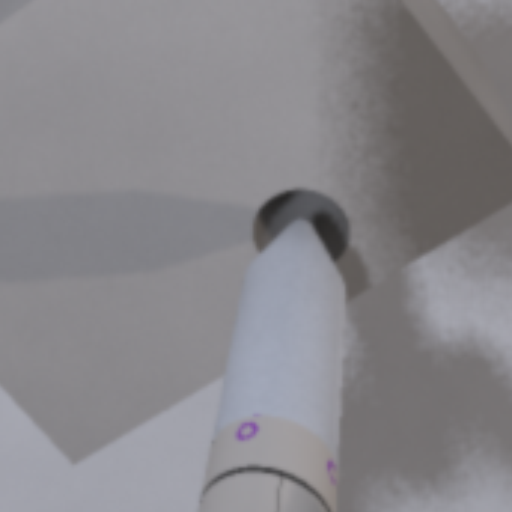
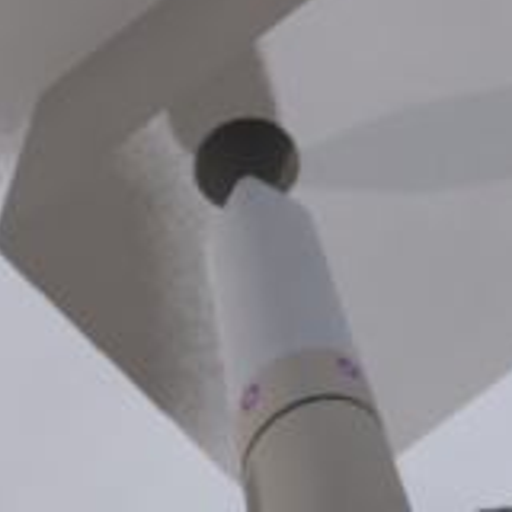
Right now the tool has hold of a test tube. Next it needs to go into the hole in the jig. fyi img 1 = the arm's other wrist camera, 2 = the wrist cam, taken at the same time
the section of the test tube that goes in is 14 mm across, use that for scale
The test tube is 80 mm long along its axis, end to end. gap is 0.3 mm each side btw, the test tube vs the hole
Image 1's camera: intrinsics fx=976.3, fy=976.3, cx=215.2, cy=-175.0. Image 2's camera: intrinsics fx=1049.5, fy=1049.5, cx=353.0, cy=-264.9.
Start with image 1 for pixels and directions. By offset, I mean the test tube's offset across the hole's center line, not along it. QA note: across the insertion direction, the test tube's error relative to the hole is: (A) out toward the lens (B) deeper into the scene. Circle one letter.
A

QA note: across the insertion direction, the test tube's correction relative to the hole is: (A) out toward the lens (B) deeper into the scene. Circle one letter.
B

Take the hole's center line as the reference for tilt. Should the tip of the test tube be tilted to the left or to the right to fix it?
The tip should be tilted to the left.
